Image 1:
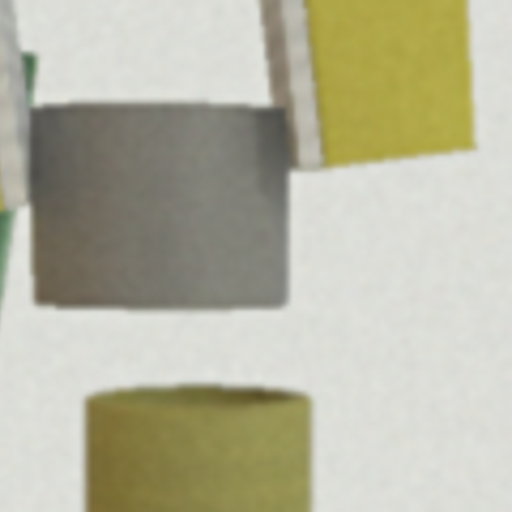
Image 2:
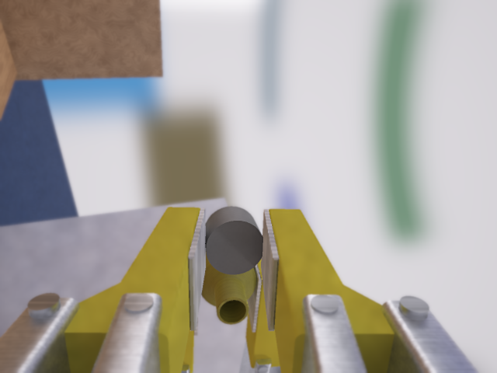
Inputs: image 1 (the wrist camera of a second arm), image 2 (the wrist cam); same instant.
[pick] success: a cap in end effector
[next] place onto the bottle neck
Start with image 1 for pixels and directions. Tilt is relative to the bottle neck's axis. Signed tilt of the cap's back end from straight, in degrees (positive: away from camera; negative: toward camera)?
+2°

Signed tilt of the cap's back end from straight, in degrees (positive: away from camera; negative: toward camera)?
+2°

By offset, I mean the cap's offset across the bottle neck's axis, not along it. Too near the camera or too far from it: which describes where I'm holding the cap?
Too far from it.

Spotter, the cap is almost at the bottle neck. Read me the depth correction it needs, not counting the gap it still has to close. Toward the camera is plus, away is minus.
+33.2 mm

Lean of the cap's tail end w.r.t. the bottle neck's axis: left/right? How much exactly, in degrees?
0°

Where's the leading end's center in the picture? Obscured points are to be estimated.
[160, 306]

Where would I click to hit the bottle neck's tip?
[198, 395]

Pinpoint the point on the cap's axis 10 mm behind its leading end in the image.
[160, 155]

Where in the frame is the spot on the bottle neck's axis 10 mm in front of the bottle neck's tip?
[197, 196]

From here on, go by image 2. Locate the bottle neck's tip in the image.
[232, 311]

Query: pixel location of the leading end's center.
[230, 230]

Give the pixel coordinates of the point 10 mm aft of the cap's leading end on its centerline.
[234, 243]

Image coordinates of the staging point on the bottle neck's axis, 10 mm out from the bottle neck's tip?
[236, 330]

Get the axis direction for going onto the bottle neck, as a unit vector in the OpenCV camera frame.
[-0.15, -0.31, 0.94]

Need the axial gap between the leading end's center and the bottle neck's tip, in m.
0.0022

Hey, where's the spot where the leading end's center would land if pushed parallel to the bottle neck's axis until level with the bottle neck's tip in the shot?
[229, 228]

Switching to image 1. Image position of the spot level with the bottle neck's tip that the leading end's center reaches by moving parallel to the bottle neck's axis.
[161, 339]

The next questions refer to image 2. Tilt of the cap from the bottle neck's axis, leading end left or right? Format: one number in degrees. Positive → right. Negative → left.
-1

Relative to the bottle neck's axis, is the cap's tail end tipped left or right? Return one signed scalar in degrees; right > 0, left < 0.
+1
